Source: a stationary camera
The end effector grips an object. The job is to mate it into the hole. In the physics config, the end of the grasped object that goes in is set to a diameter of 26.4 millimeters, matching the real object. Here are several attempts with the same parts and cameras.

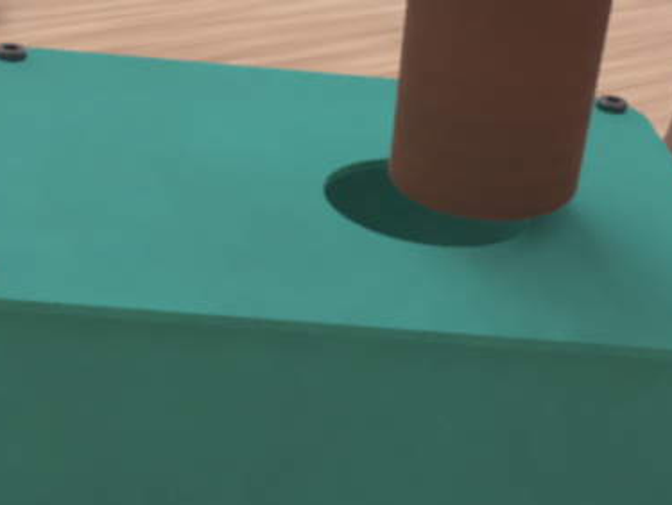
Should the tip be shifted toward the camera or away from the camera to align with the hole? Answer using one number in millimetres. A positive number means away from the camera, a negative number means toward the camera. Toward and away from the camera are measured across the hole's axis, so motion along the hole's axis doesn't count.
-2.3
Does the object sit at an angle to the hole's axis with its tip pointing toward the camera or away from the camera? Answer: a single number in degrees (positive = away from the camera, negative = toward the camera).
5
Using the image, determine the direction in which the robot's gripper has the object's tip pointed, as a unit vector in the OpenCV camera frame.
[-0.02, 0.77, 0.64]

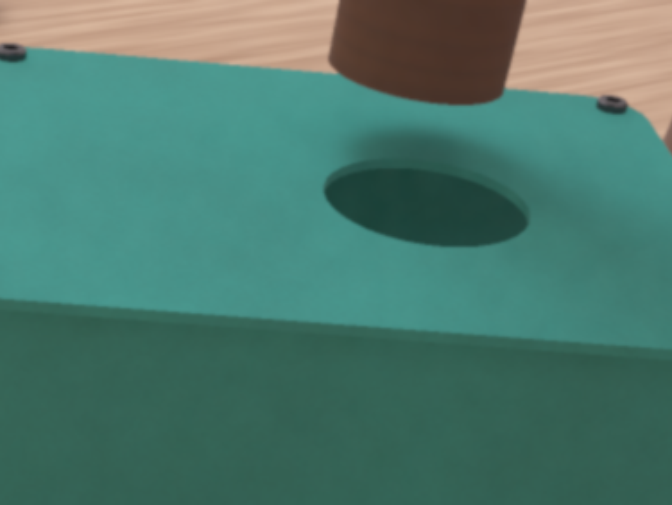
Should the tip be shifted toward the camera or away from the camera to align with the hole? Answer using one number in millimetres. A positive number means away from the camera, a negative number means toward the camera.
-20.0
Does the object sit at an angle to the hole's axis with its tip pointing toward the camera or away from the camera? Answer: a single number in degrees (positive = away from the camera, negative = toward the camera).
-3
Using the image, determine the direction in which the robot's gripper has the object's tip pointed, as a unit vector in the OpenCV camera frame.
[-0.14, 0.83, 0.55]

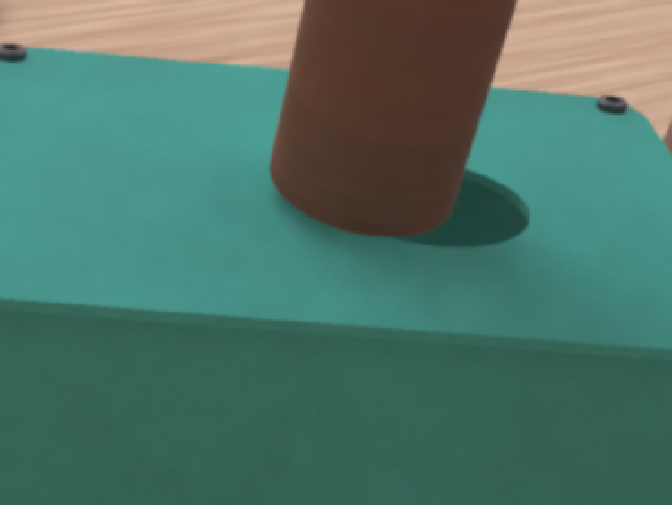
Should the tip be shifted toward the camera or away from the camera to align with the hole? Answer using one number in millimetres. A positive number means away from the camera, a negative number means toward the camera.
2.5
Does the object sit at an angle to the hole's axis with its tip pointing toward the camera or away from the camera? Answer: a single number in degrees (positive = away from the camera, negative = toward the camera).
7
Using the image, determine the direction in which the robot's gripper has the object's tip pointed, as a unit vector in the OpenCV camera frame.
[-0.16, 0.71, 0.69]

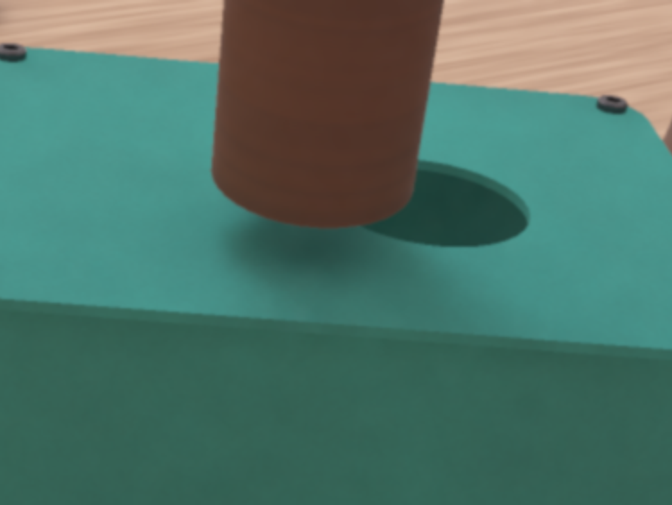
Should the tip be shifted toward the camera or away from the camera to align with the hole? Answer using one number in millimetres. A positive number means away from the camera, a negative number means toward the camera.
17.1
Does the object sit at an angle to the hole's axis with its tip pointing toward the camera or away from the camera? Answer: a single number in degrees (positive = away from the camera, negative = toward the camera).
5
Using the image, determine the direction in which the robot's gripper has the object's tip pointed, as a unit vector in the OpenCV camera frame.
[-0.06, 0.76, 0.65]

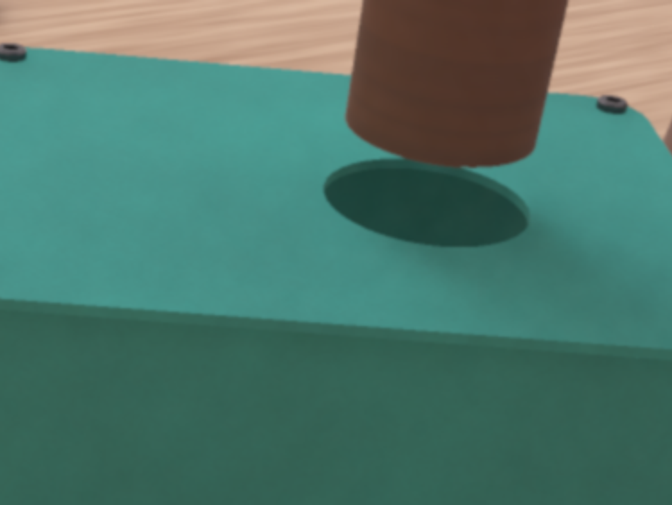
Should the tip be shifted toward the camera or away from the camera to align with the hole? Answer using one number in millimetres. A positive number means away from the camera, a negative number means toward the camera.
0.0
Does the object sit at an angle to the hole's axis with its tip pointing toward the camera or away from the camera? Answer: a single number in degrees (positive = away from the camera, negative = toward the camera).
0
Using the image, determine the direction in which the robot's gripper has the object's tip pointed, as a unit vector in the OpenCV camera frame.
[-0.09, 0.81, 0.58]

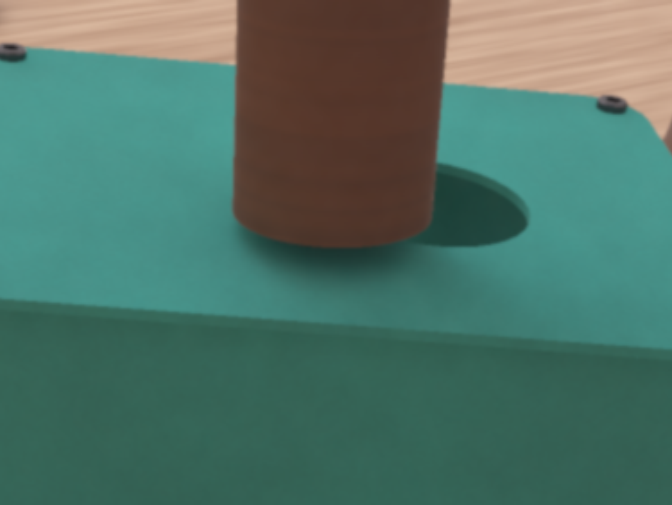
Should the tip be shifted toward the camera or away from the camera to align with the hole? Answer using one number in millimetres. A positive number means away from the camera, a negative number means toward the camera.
15.7
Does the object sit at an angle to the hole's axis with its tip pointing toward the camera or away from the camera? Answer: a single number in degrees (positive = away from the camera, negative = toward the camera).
-4
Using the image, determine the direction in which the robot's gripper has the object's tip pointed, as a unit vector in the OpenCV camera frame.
[-0.01, 0.86, 0.51]

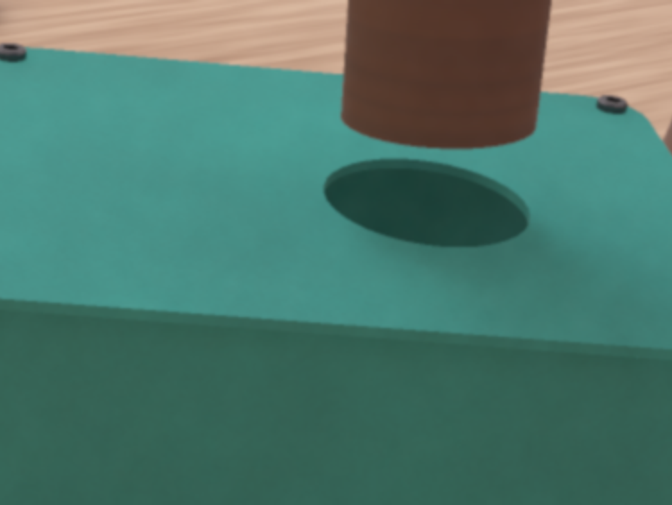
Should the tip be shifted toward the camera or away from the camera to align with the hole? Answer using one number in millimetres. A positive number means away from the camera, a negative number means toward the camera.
2.0
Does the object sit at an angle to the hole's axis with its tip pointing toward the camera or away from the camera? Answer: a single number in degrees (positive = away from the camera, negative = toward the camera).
-4
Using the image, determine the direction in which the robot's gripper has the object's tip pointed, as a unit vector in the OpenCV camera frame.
[-0.02, 0.86, 0.51]

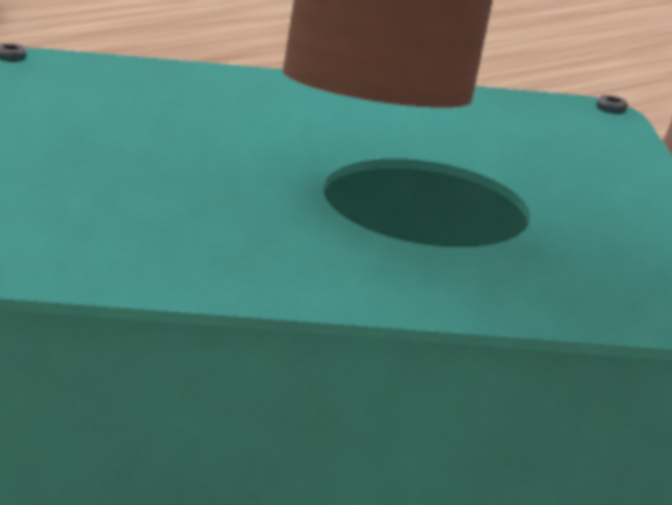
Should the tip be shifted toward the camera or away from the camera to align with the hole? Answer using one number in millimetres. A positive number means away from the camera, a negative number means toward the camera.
-1.9
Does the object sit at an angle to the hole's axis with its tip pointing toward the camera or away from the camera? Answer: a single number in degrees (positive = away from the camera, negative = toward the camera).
-10
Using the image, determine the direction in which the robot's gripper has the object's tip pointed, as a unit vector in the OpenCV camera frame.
[-0.14, 0.89, 0.43]
